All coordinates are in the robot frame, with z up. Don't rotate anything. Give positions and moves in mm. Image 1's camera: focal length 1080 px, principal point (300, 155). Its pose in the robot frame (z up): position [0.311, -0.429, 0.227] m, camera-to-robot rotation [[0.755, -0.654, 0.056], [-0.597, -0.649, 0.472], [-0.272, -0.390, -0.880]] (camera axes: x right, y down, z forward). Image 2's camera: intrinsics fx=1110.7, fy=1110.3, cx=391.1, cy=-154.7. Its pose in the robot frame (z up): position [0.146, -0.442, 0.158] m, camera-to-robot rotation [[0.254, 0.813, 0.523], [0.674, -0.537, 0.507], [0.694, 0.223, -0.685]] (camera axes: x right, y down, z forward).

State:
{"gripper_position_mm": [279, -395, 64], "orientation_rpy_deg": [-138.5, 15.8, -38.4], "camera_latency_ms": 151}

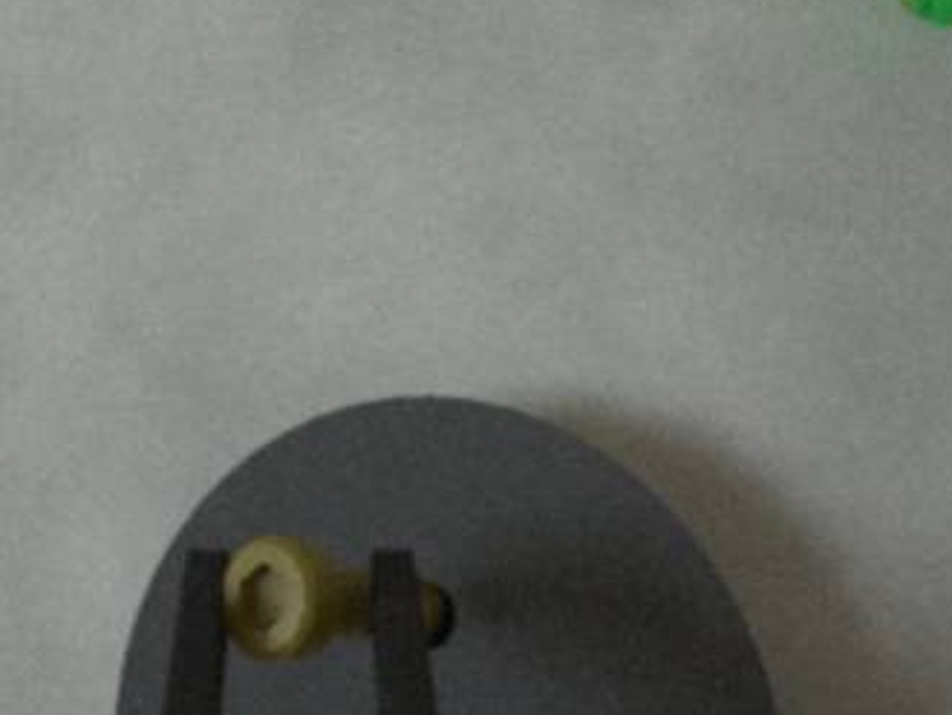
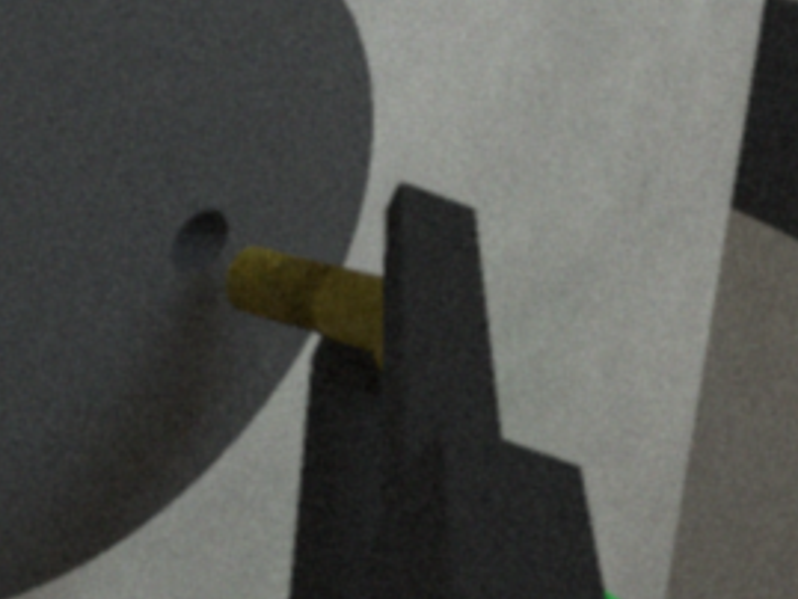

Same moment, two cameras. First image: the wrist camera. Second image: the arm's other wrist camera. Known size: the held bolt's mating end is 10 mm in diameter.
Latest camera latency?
151 ms
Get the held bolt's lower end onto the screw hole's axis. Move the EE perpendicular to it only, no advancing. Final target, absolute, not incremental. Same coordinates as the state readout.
[278, -396, 64]
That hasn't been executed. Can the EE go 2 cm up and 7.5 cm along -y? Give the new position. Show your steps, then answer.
Now at [279, -395, 64]
Move by [0, -75, 20]
x: 279 + 0 = 279
y: -395 - 75 = -470
z: 64 + 20 = 84
Answer: [279, -470, 84]
